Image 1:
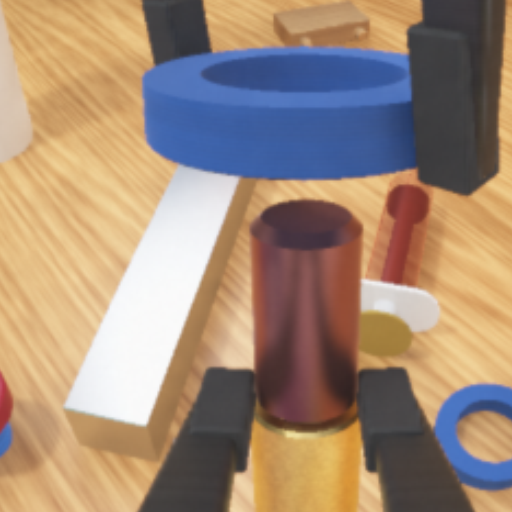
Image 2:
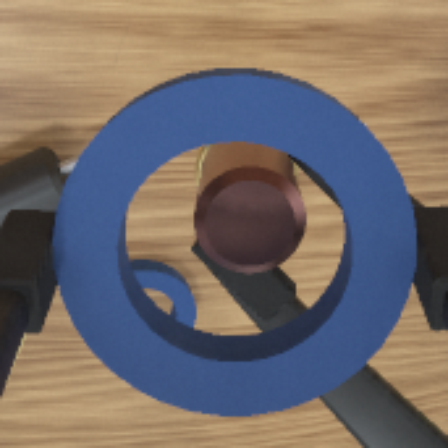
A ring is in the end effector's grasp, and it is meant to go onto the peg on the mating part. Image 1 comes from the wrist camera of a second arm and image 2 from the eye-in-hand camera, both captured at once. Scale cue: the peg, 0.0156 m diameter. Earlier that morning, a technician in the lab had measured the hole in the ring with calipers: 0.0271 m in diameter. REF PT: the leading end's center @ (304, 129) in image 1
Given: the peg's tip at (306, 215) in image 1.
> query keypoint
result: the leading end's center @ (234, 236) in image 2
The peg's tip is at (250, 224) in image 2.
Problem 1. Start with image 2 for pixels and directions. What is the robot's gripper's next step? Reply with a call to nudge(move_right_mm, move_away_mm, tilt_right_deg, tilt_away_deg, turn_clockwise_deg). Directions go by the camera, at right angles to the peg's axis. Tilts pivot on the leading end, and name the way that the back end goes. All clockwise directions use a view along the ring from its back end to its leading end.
nudge(2.0, 1.8, 0, 0, 0)
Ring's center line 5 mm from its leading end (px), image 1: (304, 92)
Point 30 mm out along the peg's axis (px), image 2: (255, 305)
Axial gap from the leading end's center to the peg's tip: 11 mm
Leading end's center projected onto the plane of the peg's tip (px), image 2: (234, 211)
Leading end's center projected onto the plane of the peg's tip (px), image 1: (304, 207)
